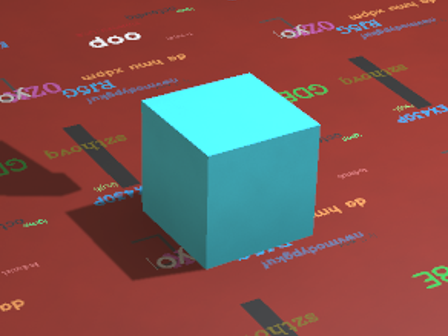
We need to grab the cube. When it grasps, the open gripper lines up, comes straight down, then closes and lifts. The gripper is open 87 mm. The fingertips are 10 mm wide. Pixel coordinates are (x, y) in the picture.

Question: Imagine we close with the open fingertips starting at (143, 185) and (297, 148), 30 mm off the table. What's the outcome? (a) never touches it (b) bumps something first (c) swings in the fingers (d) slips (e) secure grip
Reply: e
